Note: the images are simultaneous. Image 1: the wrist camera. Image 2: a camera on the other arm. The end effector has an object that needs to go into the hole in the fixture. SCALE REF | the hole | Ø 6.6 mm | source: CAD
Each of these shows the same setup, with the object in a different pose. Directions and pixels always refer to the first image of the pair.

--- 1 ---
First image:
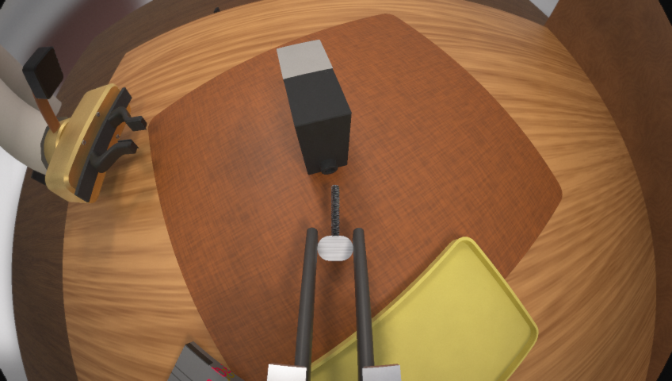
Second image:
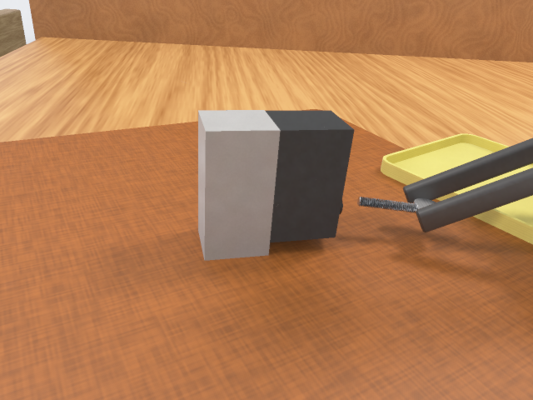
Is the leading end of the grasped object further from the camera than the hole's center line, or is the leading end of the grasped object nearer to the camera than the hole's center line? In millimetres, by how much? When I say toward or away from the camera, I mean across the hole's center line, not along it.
1 mm nearer
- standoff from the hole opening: 13 mm

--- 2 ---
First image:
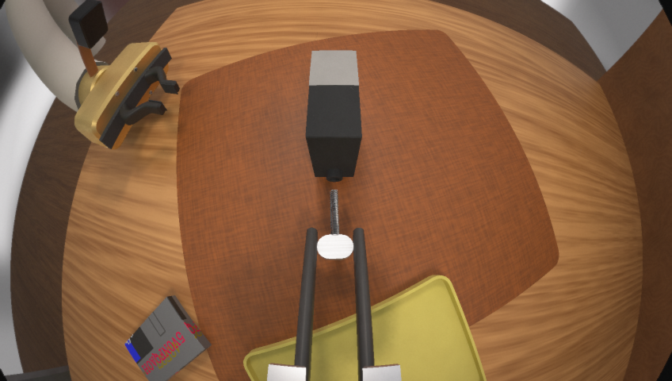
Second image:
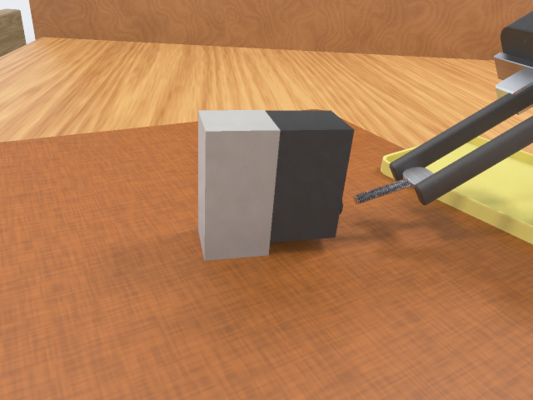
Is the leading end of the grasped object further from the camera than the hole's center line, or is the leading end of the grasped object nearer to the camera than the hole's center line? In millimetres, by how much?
2 mm nearer
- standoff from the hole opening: 10 mm

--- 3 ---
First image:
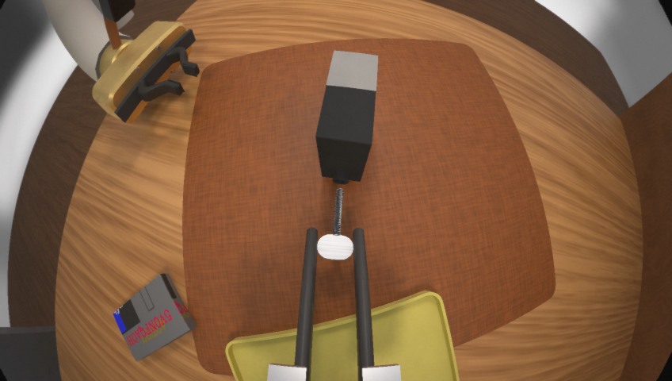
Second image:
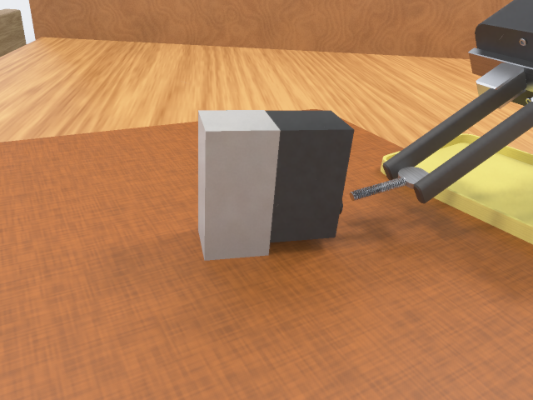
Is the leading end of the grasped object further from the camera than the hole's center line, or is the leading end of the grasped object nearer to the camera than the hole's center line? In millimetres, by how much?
4 mm nearer
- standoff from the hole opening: 8 mm

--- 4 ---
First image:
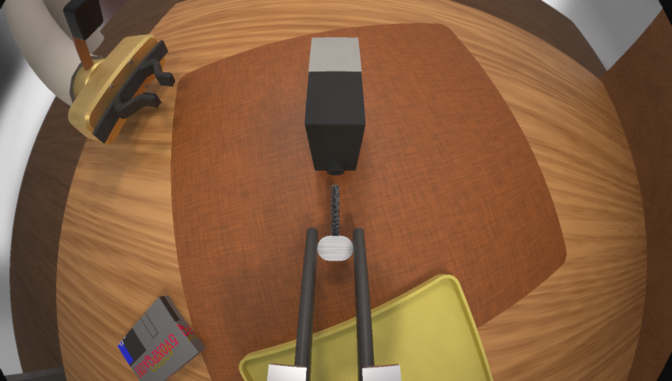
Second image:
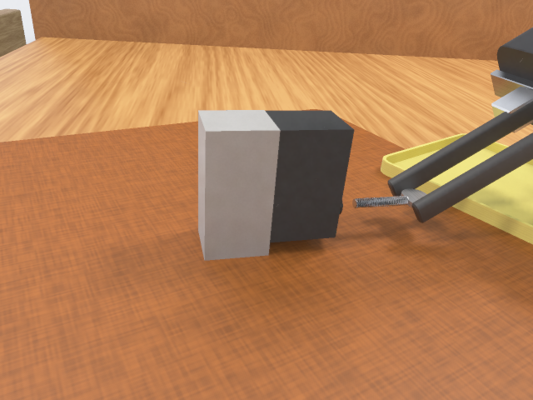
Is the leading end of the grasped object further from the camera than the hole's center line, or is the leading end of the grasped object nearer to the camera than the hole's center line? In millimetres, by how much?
0 mm
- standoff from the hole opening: 10 mm
